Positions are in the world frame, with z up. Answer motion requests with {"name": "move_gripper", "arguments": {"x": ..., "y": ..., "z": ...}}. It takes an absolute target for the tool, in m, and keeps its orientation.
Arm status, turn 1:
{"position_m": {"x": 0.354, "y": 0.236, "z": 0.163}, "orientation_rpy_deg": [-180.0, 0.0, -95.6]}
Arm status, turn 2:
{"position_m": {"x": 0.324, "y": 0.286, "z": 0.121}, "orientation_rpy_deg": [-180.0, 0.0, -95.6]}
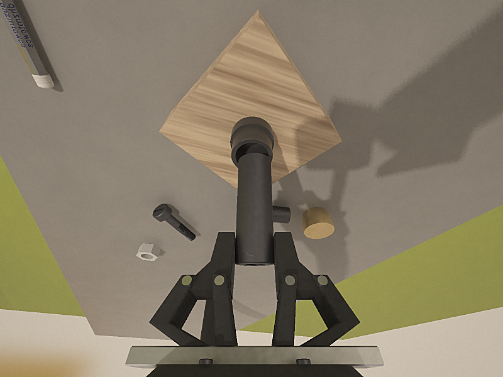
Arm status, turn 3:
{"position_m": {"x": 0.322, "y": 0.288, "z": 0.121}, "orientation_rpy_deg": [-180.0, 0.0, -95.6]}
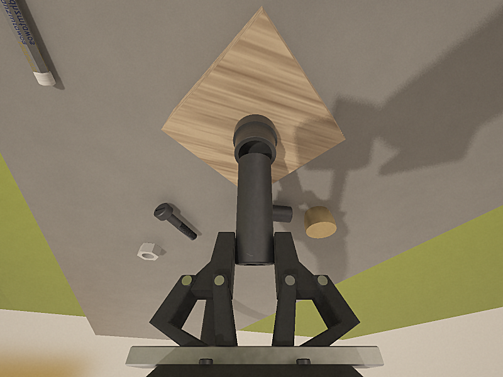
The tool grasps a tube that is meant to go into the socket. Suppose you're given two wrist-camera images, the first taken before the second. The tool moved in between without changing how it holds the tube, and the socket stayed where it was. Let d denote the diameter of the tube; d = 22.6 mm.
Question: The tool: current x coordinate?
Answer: 0.322
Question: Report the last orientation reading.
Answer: [-180.0, 0.0, -95.6]
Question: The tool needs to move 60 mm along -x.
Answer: {"name": "move_gripper", "arguments": {"x": 0.262, "y": 0.288, "z": 0.121}}
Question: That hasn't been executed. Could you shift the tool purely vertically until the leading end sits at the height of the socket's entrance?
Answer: {"name": "move_gripper", "arguments": {"x": 0.322, "y": 0.288, "z": 0.114}}
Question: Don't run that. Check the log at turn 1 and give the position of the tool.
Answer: {"x": 0.354, "y": 0.236, "z": 0.163}
